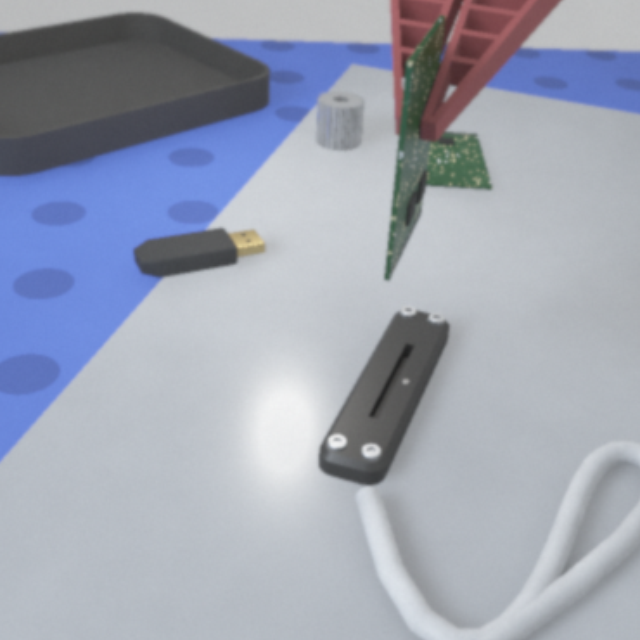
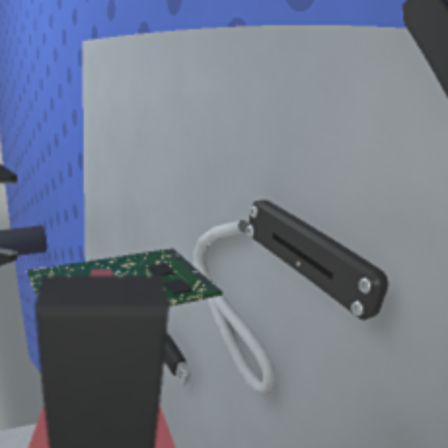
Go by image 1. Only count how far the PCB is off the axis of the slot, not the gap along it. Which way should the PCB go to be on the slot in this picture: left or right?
right
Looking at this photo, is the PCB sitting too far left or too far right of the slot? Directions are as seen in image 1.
It's sitting too far left.
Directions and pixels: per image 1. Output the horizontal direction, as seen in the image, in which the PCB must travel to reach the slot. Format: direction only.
right
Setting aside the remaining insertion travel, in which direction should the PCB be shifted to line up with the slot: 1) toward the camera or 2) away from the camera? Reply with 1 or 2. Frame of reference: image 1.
2
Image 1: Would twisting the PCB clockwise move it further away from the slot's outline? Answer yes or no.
No
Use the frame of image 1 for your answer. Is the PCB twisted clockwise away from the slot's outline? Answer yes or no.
No
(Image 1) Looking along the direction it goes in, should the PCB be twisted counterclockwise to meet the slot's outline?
No.
